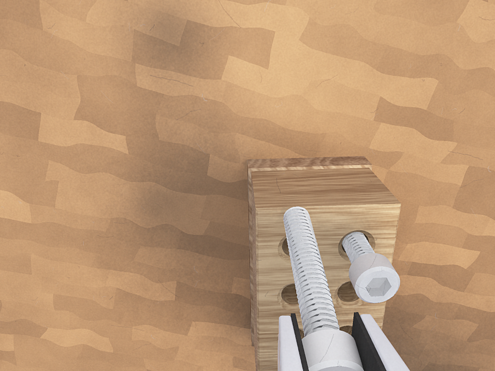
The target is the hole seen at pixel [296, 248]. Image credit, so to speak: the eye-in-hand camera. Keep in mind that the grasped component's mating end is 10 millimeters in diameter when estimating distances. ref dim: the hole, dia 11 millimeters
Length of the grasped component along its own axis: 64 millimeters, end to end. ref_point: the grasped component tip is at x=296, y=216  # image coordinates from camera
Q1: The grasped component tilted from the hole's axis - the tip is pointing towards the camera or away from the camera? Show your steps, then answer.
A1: Tip at x=296, y=216
50 mm back along its center line: x=321, y=331
If it were straight, that would be at x=324, y=307
The difference has a component of 25.1 px away from the camera
At about 2.92 px/mm, that's 25.1 / 2.92 = 8.6 mm
Its tail end leans asin(8.6 / 50) = 10° that way, so its tip points towards the camera
Final answer: Towards

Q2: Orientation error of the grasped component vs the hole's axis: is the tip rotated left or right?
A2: Right

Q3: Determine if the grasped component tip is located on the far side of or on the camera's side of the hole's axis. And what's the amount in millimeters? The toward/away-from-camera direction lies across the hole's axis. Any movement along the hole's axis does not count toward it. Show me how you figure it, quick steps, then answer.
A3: Tip at x=296, y=216, hole at x=296, y=248
Gap along the axis ≈ 2.9 mm
Pushed straight in, it lands at x=294, y=212
Its miss has a component of 35.0 px towards the camera
Scale that way ≈ 2.21 px/mm
Offset = 35.0 / 2.21 = 15.8 mm
Final answer: Camera's side, 15.8 mm

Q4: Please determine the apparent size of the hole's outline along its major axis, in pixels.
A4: 28 px

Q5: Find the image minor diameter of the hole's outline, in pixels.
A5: 23 px

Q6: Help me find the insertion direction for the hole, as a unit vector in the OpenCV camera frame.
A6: [-0.03, -0.40, 0.92]

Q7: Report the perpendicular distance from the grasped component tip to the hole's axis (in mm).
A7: 16.2 mm
